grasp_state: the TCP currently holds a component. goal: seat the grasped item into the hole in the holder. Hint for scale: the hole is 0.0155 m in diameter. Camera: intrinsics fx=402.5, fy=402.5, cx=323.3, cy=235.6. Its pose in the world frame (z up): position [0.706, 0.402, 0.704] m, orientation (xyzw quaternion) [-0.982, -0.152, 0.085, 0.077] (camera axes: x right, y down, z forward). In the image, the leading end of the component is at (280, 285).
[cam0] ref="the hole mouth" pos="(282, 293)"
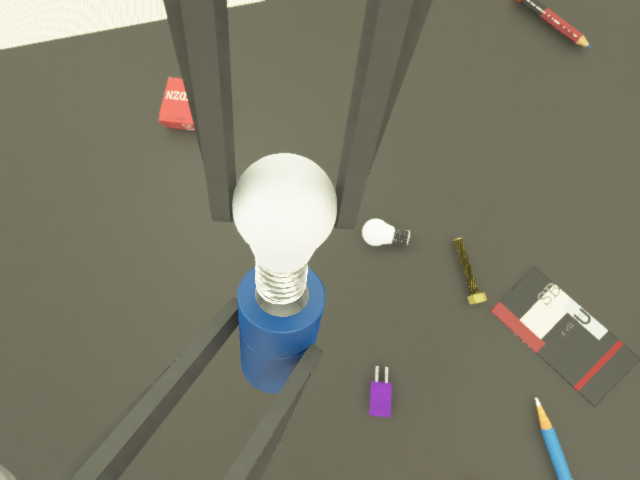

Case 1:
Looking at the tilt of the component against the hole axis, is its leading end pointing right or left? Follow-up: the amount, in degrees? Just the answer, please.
Right, 1°
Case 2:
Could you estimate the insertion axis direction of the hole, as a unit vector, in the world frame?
[-0.07, -0.57, -0.82]
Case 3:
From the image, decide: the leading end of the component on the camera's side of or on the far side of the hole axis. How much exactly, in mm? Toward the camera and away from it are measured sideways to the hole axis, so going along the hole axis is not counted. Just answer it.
Camera's side, 0.7 mm
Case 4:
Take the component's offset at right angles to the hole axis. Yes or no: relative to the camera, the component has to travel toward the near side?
No
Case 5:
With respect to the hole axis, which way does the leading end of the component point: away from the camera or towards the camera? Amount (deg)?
Towards, 3°
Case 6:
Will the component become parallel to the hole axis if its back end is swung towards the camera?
Yes
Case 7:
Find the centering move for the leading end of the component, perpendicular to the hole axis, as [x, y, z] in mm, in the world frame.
[0.4, 0.7, -0.5]
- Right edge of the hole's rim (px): (309, 295)
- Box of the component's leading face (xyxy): [256, 266, 304, 305]
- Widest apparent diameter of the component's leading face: 49 px
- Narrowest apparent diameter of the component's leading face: 39 px
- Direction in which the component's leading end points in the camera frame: [-0.11, 0.70, 0.71]
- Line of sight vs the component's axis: 37°
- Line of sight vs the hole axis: 34°
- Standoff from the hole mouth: 4.7 mm
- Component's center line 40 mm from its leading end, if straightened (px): (290, 171)
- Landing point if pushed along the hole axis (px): (279, 294)
